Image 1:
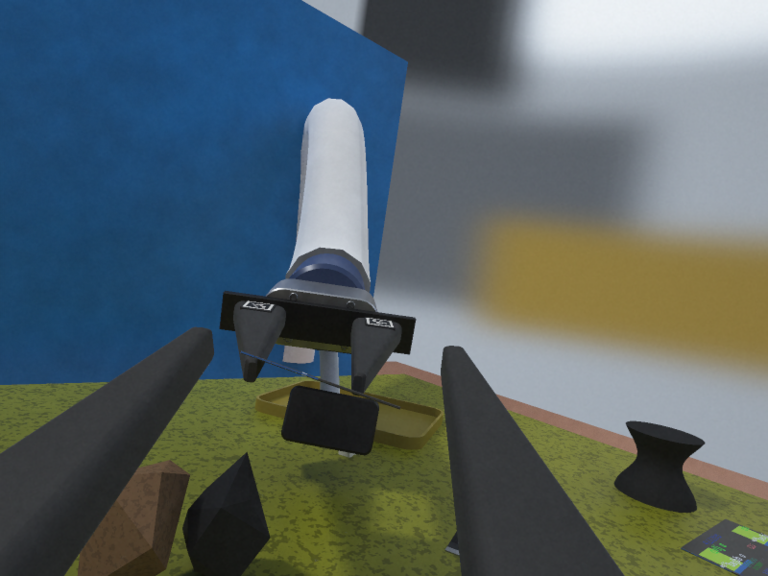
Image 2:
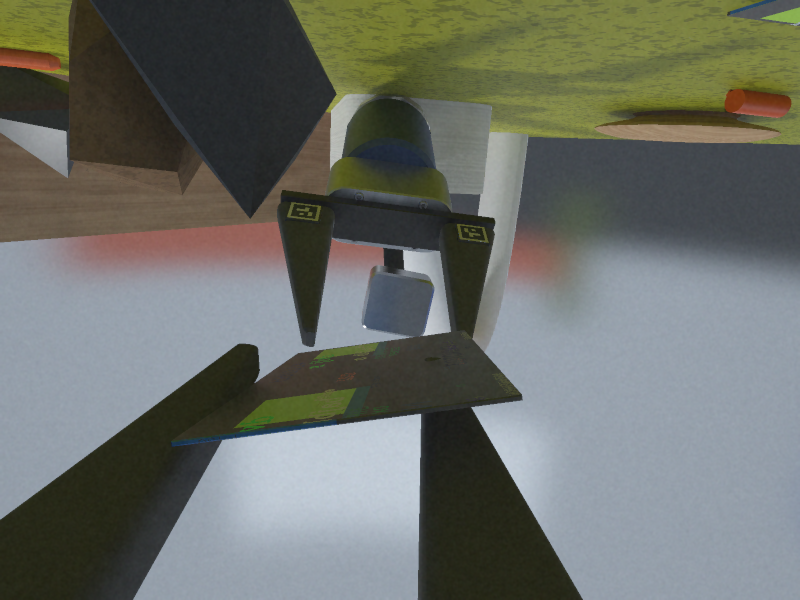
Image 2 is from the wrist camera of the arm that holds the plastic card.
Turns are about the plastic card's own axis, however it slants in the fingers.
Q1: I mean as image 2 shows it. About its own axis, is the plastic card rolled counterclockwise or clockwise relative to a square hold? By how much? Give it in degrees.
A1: counterclockwise, 12°

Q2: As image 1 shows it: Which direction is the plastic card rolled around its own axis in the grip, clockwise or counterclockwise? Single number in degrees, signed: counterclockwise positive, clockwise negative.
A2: -12
